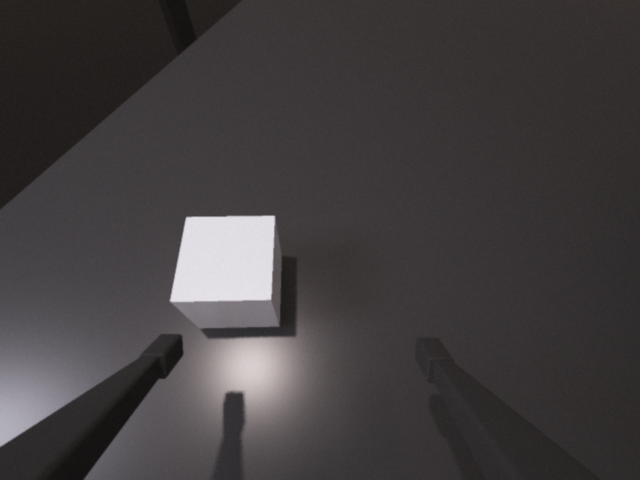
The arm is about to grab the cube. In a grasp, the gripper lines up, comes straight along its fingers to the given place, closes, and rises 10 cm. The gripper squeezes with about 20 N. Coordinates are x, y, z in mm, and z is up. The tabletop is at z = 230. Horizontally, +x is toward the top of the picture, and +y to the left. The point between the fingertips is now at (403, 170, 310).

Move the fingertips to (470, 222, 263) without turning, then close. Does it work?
Yes

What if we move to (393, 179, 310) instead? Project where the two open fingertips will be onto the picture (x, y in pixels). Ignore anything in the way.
(158, 367) and (397, 370)

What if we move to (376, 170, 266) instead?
(201, 416) and (400, 419)

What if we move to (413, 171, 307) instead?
(188, 324) and (408, 327)
